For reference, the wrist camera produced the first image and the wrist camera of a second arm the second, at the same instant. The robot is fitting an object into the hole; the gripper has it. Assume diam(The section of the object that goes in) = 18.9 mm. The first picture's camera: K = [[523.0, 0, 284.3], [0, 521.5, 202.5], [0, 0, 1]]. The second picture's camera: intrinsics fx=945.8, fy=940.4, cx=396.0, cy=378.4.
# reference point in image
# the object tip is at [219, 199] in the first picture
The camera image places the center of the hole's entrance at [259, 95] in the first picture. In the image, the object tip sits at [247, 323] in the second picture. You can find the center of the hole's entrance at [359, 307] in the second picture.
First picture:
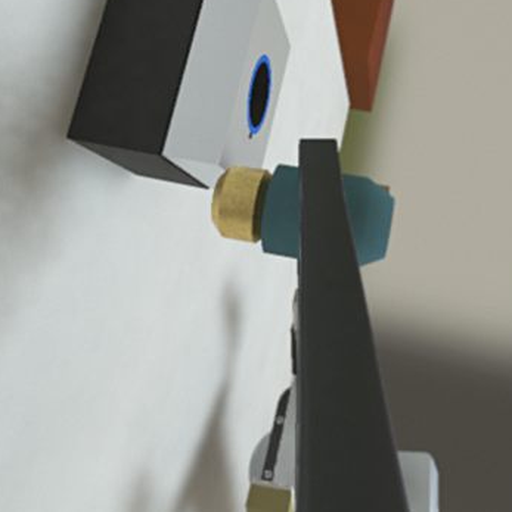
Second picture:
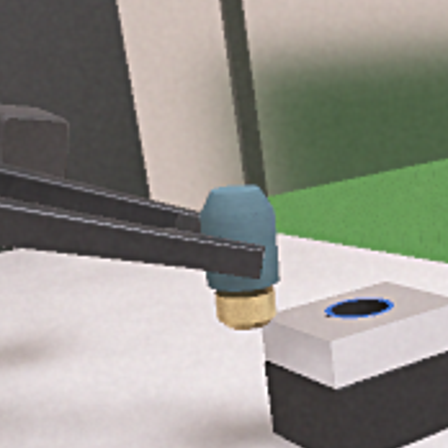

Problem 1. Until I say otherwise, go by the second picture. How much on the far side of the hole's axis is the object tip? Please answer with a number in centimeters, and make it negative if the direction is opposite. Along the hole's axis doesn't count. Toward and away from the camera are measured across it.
-0.56
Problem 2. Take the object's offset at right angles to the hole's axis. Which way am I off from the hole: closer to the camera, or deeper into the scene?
Closer to the camera.
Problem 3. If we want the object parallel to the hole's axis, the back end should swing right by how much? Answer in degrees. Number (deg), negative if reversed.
-3
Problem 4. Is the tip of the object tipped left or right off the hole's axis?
Left
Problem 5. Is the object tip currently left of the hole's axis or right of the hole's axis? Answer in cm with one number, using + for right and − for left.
-3.65
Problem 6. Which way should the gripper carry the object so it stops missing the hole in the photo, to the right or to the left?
It should carry it to the right.
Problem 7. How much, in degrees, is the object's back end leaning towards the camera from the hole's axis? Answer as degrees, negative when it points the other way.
0
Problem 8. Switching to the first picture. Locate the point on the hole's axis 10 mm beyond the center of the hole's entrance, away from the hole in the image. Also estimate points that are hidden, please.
[293, 100]
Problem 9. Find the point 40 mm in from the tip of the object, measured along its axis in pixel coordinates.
[376, 226]
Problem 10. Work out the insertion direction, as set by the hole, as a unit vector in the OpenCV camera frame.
[-0.96, -0.19, 0.19]
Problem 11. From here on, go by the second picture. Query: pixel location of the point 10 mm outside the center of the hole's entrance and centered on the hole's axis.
[356, 278]
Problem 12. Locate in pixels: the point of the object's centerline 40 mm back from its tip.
[235, 199]
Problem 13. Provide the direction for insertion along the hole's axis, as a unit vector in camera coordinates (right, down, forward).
[0.08, 0.93, 0.35]
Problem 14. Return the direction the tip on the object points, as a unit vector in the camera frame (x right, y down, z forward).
[0.03, 0.93, 0.36]
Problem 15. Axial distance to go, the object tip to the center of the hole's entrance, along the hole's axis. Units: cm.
0.05 cm
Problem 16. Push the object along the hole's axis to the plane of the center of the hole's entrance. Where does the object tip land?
[247, 325]
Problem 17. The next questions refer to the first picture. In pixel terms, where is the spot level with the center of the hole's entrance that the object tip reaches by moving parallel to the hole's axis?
[217, 199]
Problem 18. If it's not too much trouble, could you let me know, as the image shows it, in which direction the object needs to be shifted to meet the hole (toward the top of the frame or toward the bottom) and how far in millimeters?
Toward the top of the frame, 29.7 mm
